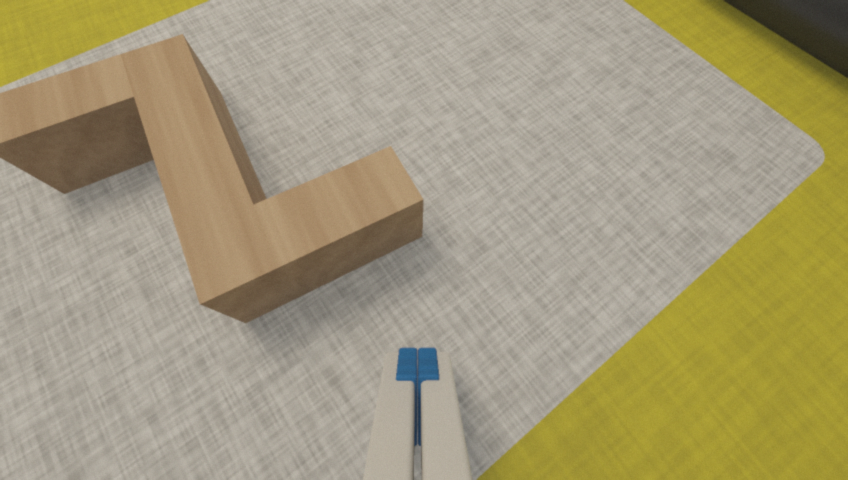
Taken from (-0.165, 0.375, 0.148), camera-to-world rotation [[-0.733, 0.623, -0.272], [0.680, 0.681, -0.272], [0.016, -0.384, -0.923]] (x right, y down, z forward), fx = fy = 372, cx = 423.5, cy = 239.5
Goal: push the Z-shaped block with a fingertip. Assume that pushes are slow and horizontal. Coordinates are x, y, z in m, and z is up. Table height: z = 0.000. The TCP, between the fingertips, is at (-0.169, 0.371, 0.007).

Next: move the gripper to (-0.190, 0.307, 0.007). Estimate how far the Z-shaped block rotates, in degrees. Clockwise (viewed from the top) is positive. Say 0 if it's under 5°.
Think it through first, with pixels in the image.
The push goes from (417, 378) to (351, 221).
In the image, it goes mostly up.
The center of mass is at (212, 172). Projected to the push's height, it's at (224, 185).
The push's line passes right of the center of mass.
Pushing up, right of the center of mass, turns it counterclockwise.
Answer: -10

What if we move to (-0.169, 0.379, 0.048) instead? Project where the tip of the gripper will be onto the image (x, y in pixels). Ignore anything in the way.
(438, 396)
